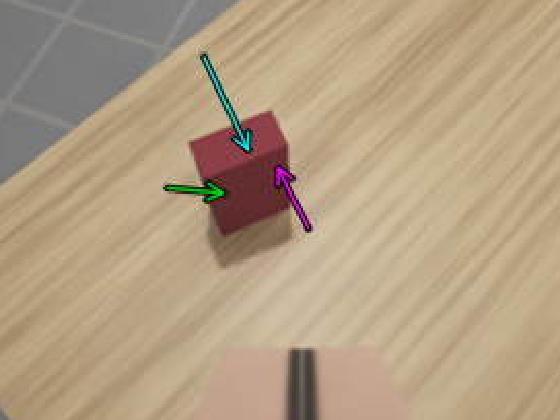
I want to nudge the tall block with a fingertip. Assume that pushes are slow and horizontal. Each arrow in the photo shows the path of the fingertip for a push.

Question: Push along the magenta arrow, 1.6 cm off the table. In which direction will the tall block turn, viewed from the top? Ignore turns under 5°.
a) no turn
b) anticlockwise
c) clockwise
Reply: b

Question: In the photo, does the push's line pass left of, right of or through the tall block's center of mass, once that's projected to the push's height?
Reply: Right of it

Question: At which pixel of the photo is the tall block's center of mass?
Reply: (244, 178)

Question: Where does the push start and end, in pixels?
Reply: From (308, 228) to (278, 167)
